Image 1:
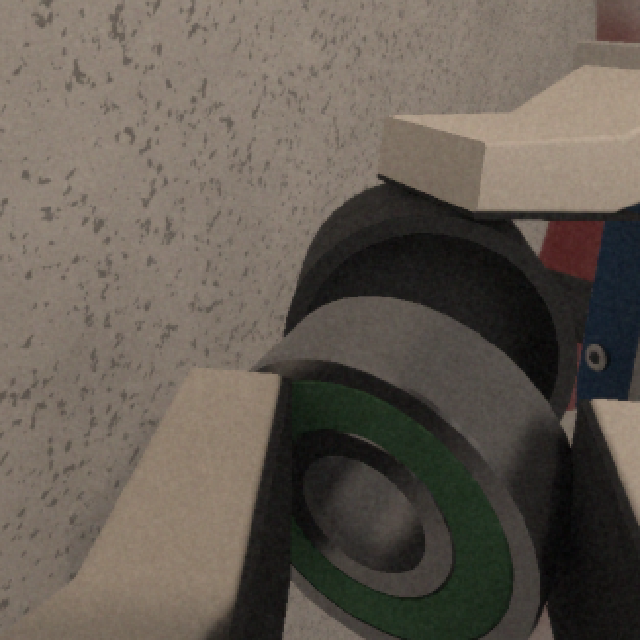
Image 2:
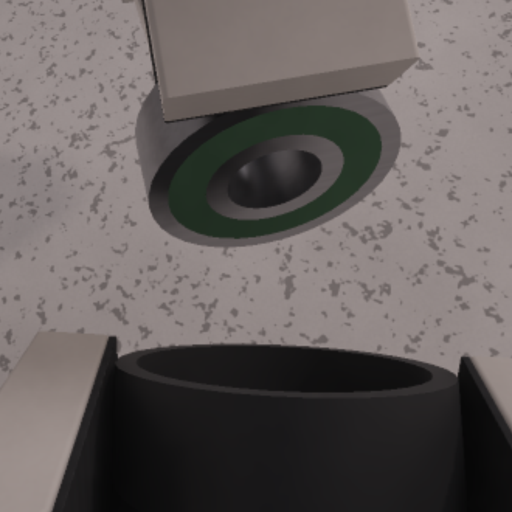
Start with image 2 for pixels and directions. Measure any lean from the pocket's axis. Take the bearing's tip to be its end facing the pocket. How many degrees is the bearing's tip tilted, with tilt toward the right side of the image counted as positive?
16°
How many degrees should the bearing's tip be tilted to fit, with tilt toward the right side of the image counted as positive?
-16°
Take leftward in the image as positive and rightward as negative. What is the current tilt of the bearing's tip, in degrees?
-16°
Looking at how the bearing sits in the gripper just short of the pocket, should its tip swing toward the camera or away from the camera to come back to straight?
Its tip should swing 25° away from the camera.
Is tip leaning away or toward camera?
toward
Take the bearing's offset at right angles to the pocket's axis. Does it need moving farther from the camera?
No.
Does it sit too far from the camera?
Yes.
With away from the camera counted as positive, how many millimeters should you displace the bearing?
-2.7 mm
